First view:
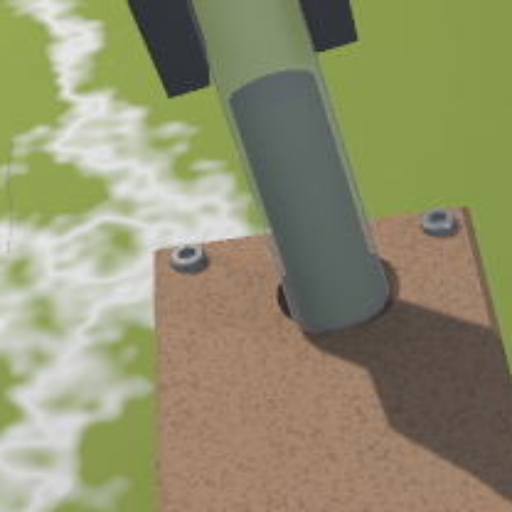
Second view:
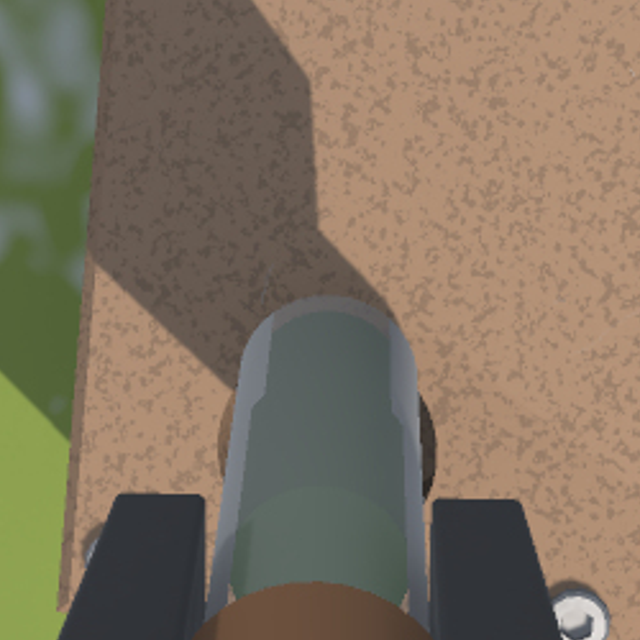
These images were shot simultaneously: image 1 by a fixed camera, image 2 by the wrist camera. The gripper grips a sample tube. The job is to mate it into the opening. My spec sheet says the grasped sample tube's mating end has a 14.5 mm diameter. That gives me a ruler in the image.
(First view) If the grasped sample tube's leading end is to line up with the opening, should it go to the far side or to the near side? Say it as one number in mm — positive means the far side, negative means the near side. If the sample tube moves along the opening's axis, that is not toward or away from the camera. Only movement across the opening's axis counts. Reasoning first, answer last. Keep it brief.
The first view: tip at (342, 308), opening at (338, 289)
The second view: tip at (328, 374), opening at (326, 450)
Let g be the gap along the axis, d the offset away from the first view's camera, and s the offset to the right in the first view
s ≈ 0.2 mm
In the first view it looks -2.9 mm out along the axis: 0.77 g + 0.64 d = -2.9
In the second view it looks -4.8 mm out along the axis: 0.24 g + 0.79 d + 0.56 s = -4.8
Solving: g = 1.9 mm, d = -6.8 mm
=> +6.8
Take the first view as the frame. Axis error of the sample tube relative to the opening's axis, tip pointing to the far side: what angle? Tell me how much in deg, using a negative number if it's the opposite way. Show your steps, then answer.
If it were straight, the sample tube would be seen about 49° from end-on
It's seen about 62° from end-on
Its tail end leans 62 - 49 = 13° to the far side, so its tip points to the near side
=> -13
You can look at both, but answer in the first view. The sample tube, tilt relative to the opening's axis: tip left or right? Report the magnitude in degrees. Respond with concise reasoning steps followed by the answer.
Tip at (342, 308)
30 mm back along its center line: (284, 126)
If it were straight, that would be at (320, 141)
The difference has a component of 34.9 px left
At about 7.29 px/mm, that's 34.9 / 7.29 = 4.8 mm
Its tail end leans asin(4.8 / 30) = 9° that way, so its tip points right
=> right, 9 deg
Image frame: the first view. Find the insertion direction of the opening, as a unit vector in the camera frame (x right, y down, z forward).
[0.07, 0.83, 0.55]
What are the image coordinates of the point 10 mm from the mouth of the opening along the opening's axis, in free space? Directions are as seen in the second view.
(306, 473)
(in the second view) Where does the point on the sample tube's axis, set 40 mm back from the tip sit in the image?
(318, 597)
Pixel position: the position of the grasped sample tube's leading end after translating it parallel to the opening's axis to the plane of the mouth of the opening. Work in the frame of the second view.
(332, 370)
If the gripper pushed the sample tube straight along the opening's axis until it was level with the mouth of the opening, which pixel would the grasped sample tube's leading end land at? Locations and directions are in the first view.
(344, 318)
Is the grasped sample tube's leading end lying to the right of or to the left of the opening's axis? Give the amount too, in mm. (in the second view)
right, 0.5 mm
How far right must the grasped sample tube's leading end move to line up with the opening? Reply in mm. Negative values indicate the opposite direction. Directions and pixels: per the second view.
-0.5
